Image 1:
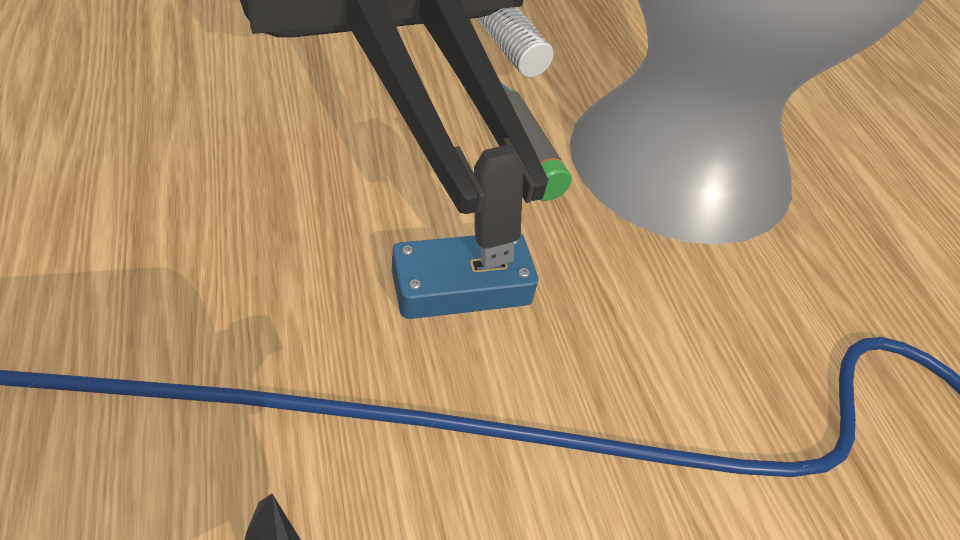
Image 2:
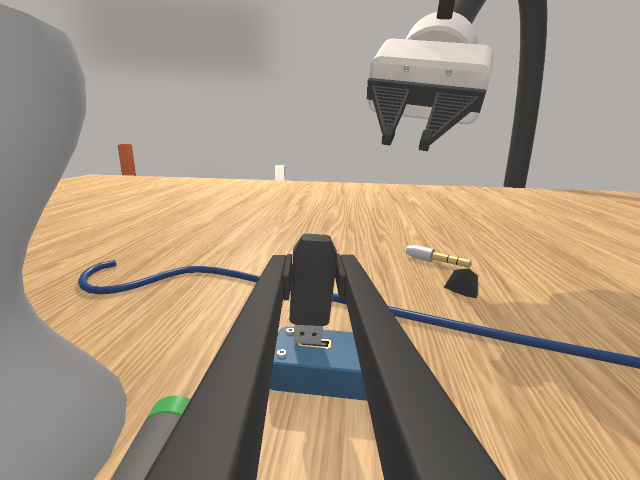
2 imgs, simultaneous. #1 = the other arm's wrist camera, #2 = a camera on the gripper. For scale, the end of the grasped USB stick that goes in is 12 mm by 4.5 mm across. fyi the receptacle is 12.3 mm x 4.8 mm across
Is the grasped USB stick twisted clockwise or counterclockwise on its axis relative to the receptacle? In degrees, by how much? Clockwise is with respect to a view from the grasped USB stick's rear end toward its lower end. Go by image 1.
8.8° counterclockwise
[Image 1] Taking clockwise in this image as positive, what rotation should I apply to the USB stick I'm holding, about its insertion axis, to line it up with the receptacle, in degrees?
+8.8°
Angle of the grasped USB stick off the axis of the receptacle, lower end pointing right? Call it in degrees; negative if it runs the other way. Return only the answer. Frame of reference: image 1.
+7.8
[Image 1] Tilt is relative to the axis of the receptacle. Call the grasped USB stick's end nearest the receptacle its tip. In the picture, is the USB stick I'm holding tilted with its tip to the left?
No
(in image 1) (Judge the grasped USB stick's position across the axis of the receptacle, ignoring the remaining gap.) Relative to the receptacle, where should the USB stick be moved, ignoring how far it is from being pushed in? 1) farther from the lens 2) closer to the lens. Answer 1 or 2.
2
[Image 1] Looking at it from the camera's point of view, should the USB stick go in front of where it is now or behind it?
front
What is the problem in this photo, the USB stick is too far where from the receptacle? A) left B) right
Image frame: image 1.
B
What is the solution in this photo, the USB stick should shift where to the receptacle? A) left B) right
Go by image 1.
A
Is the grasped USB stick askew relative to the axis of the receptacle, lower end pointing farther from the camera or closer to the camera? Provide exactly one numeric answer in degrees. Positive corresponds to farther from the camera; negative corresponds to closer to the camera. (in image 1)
-6.6
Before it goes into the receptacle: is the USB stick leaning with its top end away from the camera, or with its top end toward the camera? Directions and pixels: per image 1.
away
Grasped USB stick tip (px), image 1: x=497, y=262
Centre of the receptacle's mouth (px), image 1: x=489, y=264
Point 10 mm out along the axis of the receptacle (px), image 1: x=492, y=247
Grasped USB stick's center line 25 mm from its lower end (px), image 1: x=498, y=210
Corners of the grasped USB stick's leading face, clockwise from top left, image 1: x=480, y=262, x=509, y=254, x=513, y=261, x=485, y=269
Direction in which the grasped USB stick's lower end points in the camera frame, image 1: [0.00, 0.74, 0.67]
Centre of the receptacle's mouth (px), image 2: x=314, y=342
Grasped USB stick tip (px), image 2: x=307, y=340
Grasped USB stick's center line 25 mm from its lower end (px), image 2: x=311, y=293
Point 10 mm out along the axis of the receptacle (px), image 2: x=315, y=322
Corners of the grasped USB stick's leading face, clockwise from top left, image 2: x=293, y=336, x=320, y=337, x=321, y=344, x=293, y=343
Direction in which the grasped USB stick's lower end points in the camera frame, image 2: [-0.08, 0.89, 0.45]
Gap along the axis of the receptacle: 0.8 mm
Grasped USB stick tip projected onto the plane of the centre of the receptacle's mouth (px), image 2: x=307, y=342
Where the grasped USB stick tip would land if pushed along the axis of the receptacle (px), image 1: x=497, y=263
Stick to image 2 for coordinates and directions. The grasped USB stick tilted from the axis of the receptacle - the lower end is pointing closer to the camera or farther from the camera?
Farther
